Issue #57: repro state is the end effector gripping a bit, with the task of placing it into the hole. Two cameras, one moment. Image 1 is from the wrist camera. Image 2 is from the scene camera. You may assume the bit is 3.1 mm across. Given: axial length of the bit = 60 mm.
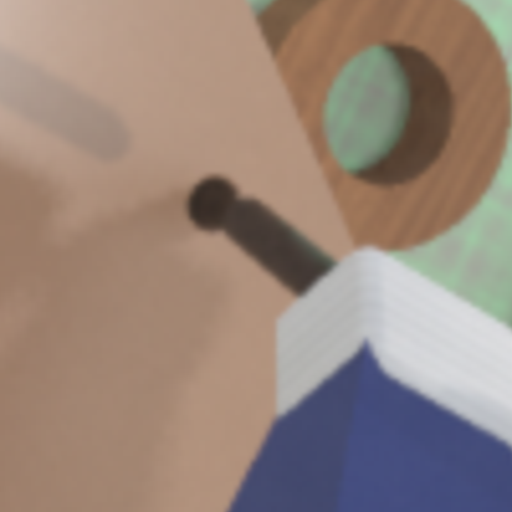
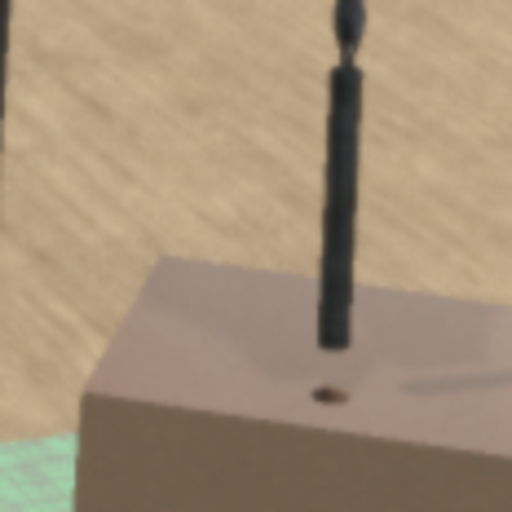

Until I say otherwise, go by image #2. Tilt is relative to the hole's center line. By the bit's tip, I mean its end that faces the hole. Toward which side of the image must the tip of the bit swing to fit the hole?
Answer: Left

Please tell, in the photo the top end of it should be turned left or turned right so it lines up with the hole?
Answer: right

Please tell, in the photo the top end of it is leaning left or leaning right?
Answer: left

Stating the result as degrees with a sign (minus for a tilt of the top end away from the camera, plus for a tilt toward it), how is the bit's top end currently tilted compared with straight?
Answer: -7°

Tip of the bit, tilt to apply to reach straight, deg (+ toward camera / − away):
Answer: -7°

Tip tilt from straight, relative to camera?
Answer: 7° toward the camera.
